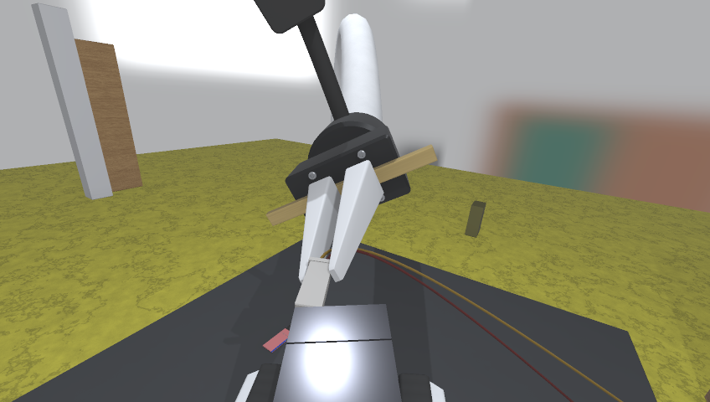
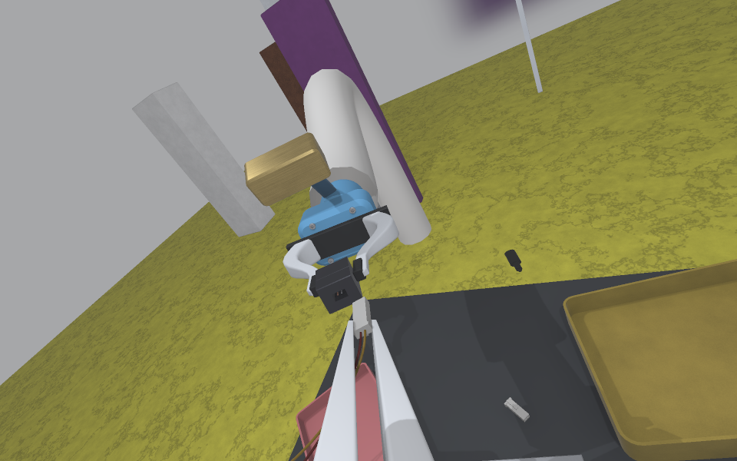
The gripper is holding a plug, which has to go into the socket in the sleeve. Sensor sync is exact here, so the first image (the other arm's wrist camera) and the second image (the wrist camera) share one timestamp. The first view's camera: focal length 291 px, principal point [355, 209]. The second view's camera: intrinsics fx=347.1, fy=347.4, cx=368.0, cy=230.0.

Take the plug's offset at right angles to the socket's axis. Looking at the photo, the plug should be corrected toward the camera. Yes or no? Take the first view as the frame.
Yes
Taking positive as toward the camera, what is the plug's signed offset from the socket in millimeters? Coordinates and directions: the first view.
-5 mm
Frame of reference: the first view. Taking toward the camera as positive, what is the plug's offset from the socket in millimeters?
-5 mm
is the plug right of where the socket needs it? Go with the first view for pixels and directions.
no
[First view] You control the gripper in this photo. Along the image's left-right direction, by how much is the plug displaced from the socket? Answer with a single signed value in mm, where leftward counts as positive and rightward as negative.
+10 mm
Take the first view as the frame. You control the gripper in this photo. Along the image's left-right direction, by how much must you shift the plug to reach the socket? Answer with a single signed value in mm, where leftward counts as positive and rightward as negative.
-10 mm
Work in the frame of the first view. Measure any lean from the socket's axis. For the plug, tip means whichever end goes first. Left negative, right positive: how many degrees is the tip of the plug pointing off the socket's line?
-5°
